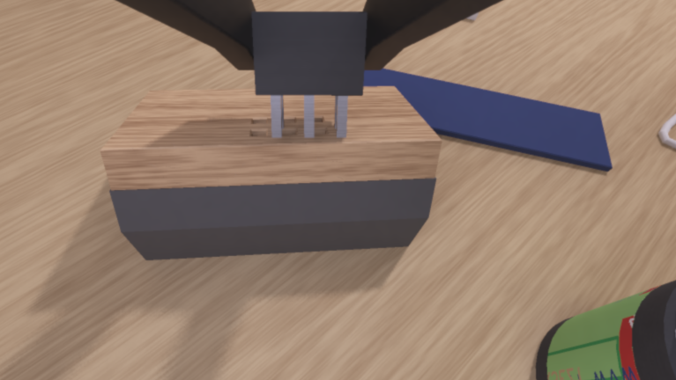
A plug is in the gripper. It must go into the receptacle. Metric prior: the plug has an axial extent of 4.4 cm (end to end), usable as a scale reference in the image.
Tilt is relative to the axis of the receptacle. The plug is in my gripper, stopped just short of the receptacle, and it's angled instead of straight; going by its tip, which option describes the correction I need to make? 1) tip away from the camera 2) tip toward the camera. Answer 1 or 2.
1
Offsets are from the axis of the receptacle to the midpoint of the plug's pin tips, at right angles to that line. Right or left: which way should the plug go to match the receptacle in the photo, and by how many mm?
Left, 8 mm
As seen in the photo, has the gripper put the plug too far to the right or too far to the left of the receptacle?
It has put it too far to the right.
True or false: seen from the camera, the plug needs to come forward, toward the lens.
False
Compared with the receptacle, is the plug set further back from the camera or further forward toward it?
Further forward
